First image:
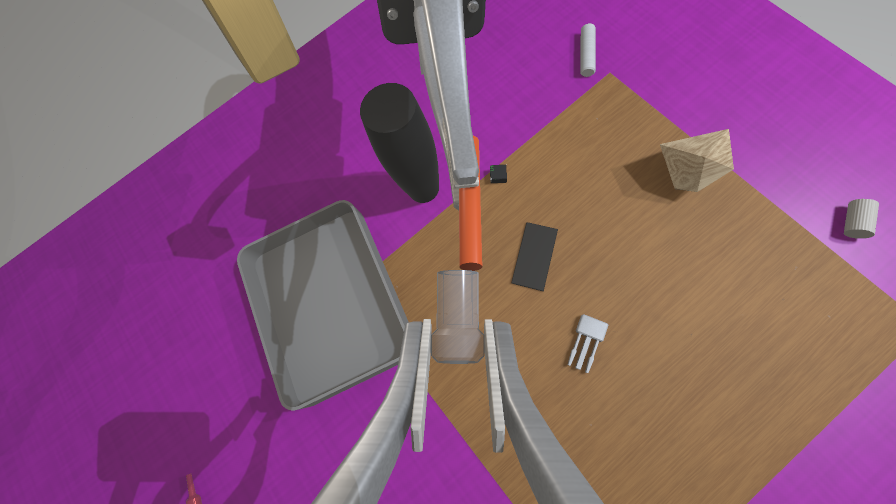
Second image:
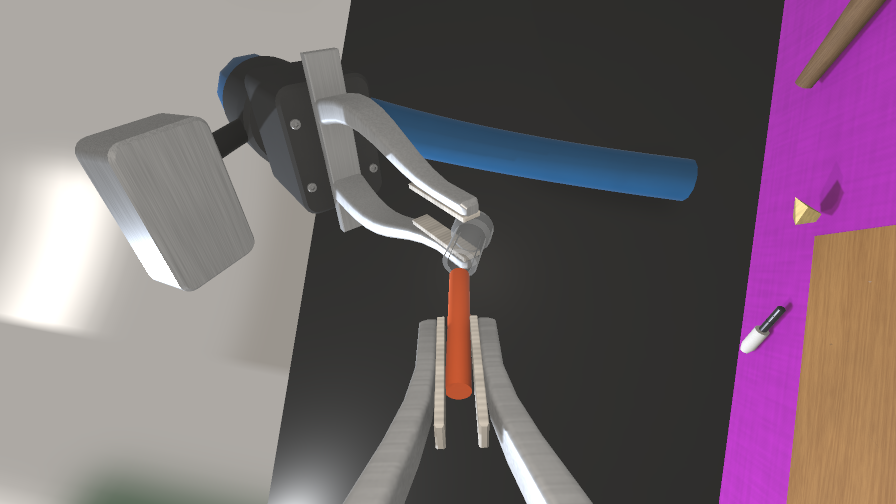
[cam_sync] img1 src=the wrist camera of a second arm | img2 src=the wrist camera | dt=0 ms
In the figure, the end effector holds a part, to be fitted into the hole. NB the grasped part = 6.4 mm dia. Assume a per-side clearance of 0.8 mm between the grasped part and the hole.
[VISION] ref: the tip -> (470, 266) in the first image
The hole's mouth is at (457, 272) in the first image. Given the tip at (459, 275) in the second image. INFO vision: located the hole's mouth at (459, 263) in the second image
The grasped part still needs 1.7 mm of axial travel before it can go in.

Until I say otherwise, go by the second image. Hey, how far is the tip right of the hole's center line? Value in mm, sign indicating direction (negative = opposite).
1.3
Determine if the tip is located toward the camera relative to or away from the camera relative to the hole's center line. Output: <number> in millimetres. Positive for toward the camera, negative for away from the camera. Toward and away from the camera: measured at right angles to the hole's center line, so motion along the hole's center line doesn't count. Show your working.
The second image: tip at (459, 275), hole at (459, 263)
The first image: tip at (470, 266), hole at (457, 272)
Let g be the gap along the axis, d the offset away from the second image's camera, and s the offset to the right in the second image
s ≈ 1.3 mm
In the second image it looks 3.7 mm out along the axis: 0.64 g + 0.77 d - 0.01 s = 3.7
In the first image it looks 1.6 mm out along the axis: 0.99 g + 0.04 d - 0.12 s = 1.6
Solving: g = 1.6 mm, d = 3.5 mm
Final answer: -3.5
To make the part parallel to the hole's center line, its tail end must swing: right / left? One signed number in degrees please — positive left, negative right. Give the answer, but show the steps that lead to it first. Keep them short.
Tip at (459, 275)
30 mm back along its center line: (458, 348)
If it were straight, that would be at (432, 345)
The difference has a component of 24.7 px right
At about 3.82 px/mm, that's 24.7 / 3.82 = 6.5 mm
Its tail end leans asin(6.5 / 30) = 13° that way, so its tip points left
Final answer: 13
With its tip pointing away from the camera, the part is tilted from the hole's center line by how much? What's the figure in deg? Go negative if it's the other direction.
4
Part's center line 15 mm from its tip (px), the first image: (470, 219)
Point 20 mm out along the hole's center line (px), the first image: (457, 203)
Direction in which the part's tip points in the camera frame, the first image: [-0.01, 0.92, -0.40]
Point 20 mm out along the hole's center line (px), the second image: (443, 305)
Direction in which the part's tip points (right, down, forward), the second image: [0.03, -0.58, 0.81]
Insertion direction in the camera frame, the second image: [0.25, -0.57, 0.78]
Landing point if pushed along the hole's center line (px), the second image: (460, 272)
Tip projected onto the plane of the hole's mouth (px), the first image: (470, 272)
